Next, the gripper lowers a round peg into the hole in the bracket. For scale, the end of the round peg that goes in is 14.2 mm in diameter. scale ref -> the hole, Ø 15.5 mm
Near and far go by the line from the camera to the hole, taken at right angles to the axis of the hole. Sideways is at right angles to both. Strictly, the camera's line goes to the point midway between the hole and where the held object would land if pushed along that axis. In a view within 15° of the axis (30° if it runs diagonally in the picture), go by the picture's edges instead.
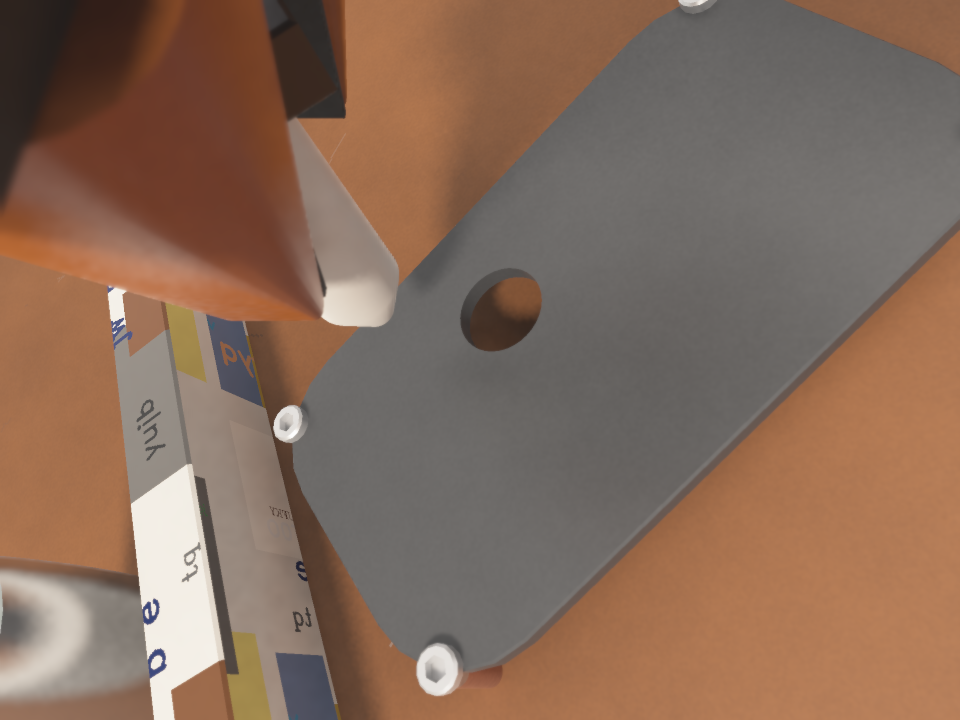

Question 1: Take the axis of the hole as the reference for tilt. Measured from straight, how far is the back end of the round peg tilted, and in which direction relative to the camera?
6°, toward the camera

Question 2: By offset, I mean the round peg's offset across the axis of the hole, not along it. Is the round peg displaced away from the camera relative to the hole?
Yes

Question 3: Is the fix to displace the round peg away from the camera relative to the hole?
No

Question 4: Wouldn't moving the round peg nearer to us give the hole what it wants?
Yes

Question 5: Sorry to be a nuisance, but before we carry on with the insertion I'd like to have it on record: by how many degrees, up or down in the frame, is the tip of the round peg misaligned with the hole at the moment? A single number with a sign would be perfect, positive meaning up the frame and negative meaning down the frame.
-10°

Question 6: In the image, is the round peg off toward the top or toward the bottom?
Bottom

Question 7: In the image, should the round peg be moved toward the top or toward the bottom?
Top
